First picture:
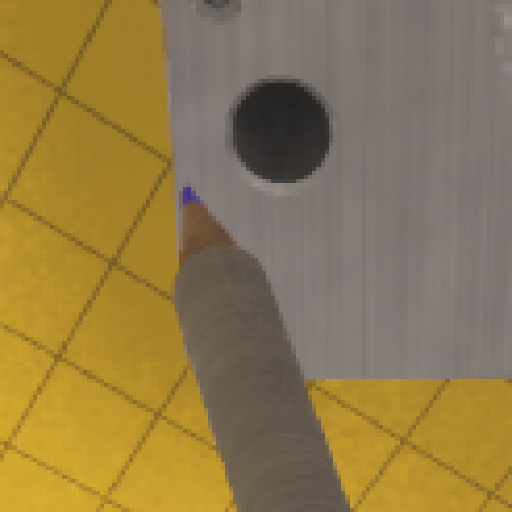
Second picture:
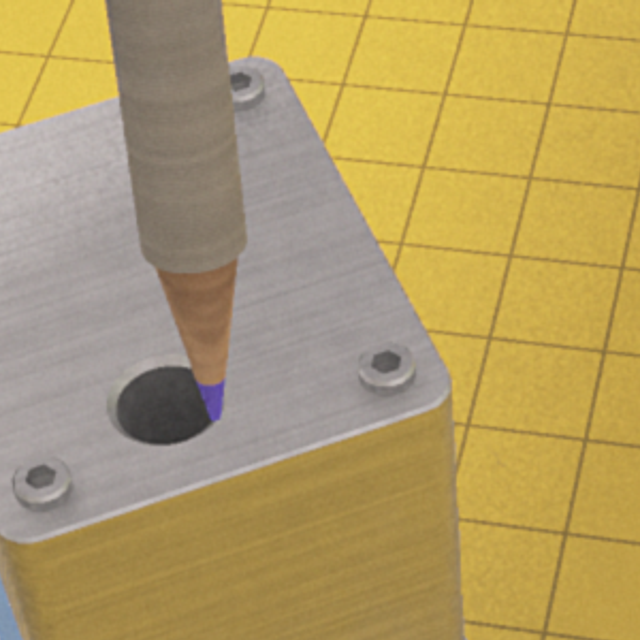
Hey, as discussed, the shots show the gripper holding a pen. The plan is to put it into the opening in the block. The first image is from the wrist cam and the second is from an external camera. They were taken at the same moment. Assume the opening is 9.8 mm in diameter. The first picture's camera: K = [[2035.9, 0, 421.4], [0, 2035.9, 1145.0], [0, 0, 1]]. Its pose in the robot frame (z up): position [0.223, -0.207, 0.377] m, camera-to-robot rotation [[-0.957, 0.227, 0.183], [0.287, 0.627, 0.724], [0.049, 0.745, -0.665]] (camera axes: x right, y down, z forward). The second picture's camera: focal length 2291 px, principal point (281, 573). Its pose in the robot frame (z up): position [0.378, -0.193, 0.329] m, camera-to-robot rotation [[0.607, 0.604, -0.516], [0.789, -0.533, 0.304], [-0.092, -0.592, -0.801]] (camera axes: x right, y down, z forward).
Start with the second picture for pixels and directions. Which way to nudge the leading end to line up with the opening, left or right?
left

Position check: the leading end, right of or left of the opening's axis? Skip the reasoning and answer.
right

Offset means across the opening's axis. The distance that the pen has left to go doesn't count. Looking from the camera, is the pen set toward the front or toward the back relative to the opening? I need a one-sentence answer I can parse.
It is set toward the front.

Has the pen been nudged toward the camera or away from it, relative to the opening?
Toward it

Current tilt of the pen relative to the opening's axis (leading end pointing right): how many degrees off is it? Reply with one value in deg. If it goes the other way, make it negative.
-2

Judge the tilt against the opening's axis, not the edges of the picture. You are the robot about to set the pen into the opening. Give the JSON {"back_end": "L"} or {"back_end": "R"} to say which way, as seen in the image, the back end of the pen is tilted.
{"back_end": "R"}

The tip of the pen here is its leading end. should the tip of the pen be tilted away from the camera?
yes

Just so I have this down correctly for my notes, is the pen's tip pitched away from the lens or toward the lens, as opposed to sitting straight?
Toward
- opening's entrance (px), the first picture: (281, 137)
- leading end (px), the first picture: (186, 190)
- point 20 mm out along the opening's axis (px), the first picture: (282, 226)
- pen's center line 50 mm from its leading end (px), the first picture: (287, 491)
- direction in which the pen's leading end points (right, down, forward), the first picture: [-0.24, -0.78, 0.58]
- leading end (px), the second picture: (215, 417)
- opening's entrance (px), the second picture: (166, 399)
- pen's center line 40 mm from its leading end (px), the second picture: (165, 13)
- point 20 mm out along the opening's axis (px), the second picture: (135, 249)
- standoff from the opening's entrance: 6.2 mm
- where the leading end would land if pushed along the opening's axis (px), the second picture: (223, 461)
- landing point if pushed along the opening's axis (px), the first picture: (188, 163)
